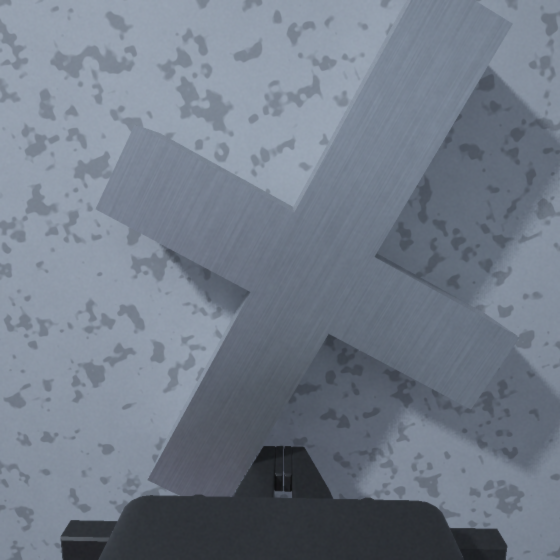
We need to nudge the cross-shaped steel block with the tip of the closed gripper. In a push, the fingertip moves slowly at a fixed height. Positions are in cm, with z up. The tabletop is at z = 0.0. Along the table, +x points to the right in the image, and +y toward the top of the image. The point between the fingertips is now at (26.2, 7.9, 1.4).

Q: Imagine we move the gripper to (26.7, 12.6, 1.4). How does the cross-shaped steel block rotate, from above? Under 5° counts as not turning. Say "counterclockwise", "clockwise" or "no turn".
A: clockwise
